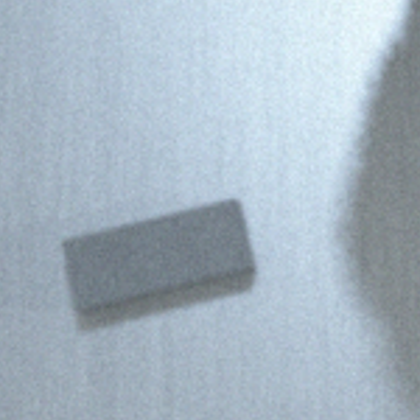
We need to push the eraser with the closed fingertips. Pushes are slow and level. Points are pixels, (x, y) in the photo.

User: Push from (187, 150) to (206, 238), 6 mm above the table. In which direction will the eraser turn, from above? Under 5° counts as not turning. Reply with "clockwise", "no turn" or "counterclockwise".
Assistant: clockwise
